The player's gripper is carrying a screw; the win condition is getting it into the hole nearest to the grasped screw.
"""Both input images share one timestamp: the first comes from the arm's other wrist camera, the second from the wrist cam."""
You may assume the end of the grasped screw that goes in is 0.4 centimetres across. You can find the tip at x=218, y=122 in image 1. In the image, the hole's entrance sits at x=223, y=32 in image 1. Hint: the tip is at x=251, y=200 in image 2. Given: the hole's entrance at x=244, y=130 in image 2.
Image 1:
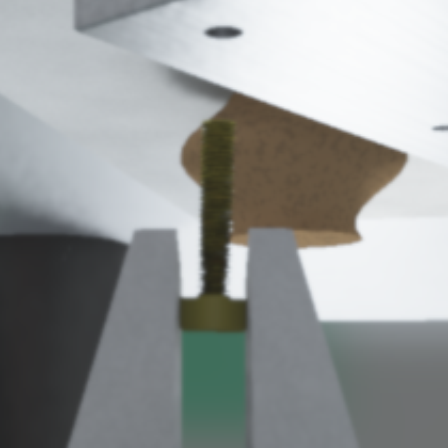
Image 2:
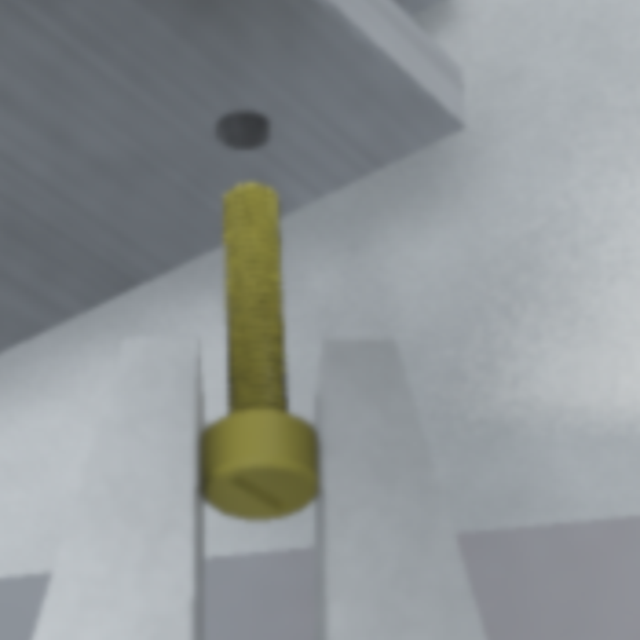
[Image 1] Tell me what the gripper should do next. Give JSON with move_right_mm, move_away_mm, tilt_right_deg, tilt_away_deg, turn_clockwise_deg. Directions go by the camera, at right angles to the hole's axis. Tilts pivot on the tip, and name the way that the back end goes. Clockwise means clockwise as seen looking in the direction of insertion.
{"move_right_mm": 0.6, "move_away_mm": -3.5, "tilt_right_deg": 2, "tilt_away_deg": -2, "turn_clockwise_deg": 0}
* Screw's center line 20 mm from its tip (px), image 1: x=213, y=301
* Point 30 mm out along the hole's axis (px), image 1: x=223, y=307
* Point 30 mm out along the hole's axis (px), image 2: x=242, y=493
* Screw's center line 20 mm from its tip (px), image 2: x=259, y=447
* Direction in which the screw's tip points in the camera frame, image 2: [-0.03, -0.86, 0.52]
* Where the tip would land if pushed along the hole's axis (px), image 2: x=251, y=99
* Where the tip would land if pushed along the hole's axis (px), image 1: x=218, y=43

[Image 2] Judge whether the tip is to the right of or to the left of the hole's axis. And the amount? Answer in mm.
Right, 1 mm

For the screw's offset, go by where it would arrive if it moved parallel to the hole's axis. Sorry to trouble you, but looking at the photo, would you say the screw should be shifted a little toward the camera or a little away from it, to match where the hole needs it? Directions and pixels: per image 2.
away

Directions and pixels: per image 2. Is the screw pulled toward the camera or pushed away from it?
pulled
